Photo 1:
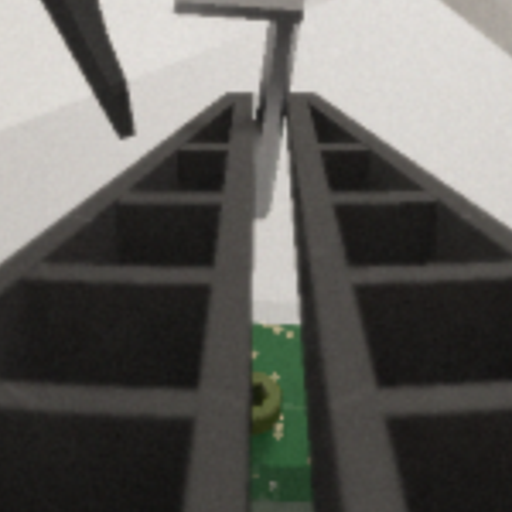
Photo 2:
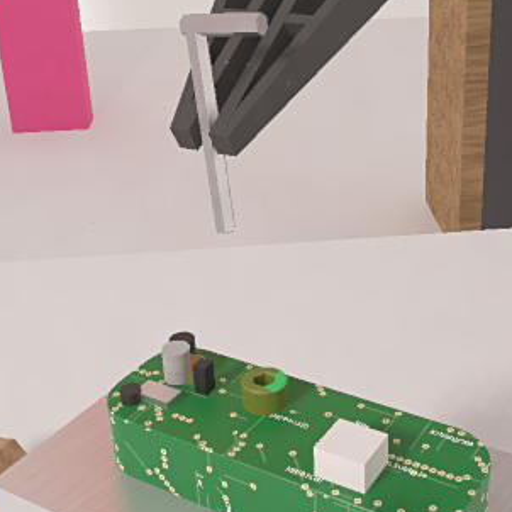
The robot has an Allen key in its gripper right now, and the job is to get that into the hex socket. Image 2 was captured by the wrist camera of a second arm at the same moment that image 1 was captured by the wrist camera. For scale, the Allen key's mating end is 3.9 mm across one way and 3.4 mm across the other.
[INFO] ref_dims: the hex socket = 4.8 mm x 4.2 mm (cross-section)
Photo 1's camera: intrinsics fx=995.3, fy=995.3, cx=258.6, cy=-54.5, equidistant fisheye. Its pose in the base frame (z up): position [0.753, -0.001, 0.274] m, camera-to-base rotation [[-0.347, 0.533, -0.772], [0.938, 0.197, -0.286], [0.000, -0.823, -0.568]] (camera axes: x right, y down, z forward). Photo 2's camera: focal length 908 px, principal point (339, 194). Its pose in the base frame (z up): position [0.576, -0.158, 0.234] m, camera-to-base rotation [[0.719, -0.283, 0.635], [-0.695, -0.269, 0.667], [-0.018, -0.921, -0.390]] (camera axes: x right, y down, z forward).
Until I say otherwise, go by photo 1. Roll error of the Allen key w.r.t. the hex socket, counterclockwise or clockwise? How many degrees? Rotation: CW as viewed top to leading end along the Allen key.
Unclear from this view: probably between 8° clockwise and 22° counterclockwise. I'd look again from closer, or from another side.

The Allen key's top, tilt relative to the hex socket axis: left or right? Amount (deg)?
5° right

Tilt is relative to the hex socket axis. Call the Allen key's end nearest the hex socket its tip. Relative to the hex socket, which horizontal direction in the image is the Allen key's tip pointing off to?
Left

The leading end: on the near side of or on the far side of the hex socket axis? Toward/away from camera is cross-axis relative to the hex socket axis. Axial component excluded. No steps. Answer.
far side

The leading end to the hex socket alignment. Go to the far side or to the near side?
near side
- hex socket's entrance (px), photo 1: (252, 394)
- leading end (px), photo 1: (257, 211)
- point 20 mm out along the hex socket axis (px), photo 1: (251, 330)
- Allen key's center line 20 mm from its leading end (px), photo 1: (271, 114)
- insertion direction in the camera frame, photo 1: [0.00, 0.82, 0.57]
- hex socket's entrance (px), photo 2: (264, 378)
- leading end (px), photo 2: (226, 230)
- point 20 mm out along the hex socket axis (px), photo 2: (259, 294)
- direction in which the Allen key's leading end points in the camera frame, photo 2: [0.10, 0.93, 0.34]
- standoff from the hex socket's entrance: 37.9 mm
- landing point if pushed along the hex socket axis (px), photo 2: (238, 401)
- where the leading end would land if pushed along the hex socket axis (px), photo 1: (257, 350)
